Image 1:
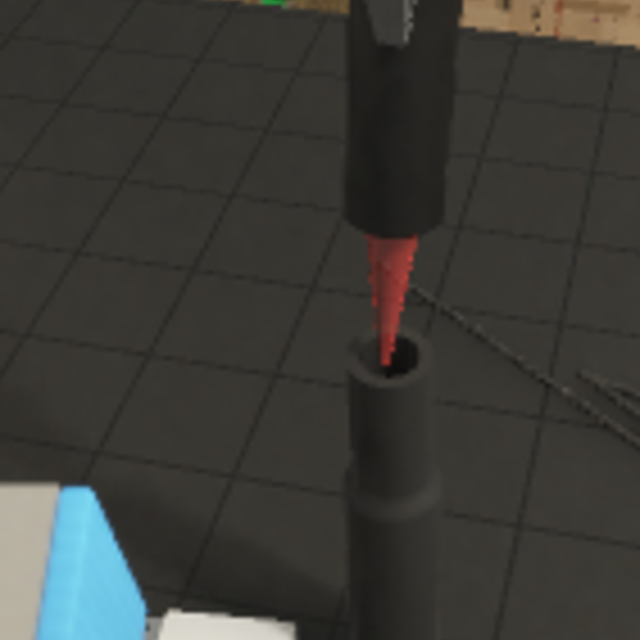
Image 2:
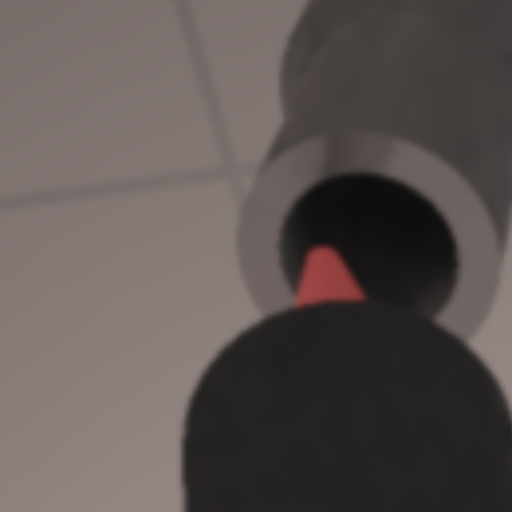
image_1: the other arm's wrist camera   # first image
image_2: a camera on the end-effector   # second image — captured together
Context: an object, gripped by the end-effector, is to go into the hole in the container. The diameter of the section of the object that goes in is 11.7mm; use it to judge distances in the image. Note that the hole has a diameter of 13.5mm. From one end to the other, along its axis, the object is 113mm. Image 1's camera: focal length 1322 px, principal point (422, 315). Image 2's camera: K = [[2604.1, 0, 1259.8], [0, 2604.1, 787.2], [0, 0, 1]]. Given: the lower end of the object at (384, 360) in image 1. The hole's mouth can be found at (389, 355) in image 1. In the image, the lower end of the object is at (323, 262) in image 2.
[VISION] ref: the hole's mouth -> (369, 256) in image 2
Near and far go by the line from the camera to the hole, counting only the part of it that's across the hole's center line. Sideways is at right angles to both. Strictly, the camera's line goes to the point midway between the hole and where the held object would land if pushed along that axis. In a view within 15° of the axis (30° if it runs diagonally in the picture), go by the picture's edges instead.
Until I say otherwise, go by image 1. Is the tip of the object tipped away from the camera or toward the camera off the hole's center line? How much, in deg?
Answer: 8° toward

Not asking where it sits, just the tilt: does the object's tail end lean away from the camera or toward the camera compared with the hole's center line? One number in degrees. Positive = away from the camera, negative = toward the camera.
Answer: 8

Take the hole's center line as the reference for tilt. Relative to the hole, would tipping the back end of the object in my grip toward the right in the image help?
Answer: No

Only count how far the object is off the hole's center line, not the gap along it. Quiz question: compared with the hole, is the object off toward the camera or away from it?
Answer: Toward it

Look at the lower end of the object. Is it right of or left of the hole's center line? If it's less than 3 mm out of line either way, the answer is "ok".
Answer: ok

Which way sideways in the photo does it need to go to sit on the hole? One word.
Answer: right

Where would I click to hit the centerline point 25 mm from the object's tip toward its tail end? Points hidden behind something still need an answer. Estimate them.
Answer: (389, 265)

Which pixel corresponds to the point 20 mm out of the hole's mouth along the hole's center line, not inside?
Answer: (388, 289)

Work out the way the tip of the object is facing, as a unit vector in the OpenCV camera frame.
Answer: [-0.07, 0.82, 0.57]

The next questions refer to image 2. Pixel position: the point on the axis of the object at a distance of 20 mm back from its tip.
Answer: (338, 353)

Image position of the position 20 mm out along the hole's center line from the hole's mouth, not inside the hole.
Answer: (340, 345)

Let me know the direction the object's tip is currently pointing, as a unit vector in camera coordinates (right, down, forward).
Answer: [-0.34, -0.49, 0.80]

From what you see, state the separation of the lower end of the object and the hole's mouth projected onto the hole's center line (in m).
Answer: 0.0014

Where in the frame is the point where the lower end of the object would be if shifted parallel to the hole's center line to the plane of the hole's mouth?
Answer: (325, 256)

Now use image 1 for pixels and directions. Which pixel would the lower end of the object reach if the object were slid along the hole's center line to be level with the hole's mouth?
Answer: (384, 365)

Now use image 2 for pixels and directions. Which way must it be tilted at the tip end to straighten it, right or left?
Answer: right

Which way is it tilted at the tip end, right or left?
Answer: left
